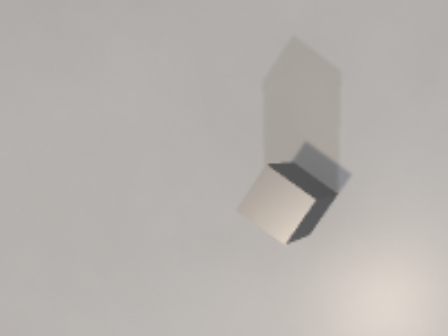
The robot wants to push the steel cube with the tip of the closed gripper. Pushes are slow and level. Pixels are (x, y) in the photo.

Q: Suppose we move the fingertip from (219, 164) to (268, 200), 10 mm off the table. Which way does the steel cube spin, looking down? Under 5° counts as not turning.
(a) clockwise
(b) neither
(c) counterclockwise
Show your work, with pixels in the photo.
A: In the photo, it goes mostly right.
The center of mass is at (289, 201).
The push's line passes below the center of mass.
Pushing right, below the center of mass, turns it counterclockwise.
Answer: c
